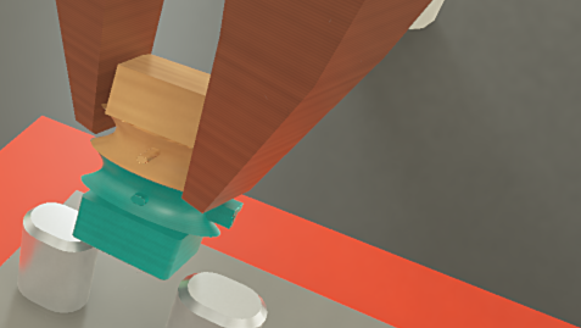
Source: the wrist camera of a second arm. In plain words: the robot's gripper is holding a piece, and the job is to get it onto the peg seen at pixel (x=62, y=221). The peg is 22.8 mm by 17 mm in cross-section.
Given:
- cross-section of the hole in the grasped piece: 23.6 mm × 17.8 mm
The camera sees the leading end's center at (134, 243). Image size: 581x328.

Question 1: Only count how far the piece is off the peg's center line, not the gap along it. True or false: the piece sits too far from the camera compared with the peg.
False

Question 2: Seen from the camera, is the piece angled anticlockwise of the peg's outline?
No

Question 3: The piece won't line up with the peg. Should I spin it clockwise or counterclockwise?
Spin it 2.6° counterclockwise.

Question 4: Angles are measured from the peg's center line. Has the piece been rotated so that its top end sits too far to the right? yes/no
yes

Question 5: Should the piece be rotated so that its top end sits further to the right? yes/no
no

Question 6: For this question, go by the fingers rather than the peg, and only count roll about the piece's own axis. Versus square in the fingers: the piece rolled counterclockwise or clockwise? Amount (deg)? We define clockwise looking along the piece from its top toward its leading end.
18.3° counterclockwise

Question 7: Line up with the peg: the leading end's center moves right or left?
Left

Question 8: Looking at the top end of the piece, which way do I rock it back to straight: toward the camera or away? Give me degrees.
Toward the camera, 11.9°

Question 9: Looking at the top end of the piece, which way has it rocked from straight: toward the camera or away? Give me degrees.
Away from the camera, 11.9°
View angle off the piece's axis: 61.7°
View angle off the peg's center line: 50.2°
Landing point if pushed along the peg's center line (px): (133, 250)
